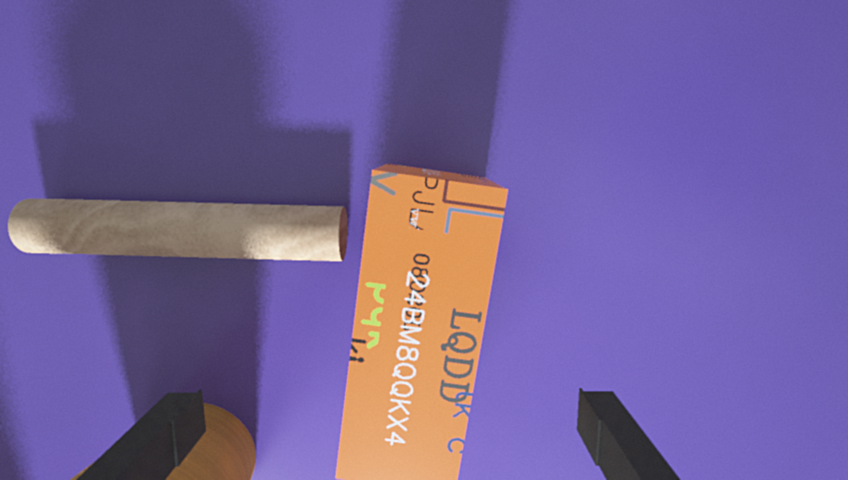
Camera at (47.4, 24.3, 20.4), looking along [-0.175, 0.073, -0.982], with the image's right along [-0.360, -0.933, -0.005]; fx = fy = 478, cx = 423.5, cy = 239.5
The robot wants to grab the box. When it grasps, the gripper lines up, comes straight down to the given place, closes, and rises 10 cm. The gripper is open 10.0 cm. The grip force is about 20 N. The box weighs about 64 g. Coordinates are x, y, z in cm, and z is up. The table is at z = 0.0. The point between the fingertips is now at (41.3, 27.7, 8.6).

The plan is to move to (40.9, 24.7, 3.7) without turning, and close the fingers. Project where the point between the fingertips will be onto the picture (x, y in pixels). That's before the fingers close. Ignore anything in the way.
(480, 318)

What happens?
It's held firmly, and lifts cleanly.
